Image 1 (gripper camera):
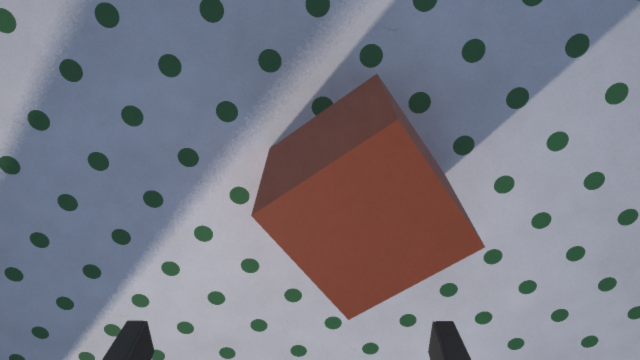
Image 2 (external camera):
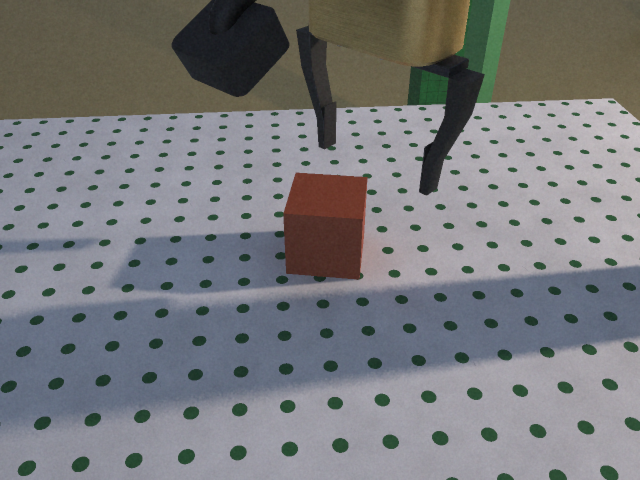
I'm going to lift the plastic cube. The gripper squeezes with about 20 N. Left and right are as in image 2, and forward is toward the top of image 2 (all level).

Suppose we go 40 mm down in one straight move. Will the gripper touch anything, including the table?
Yes
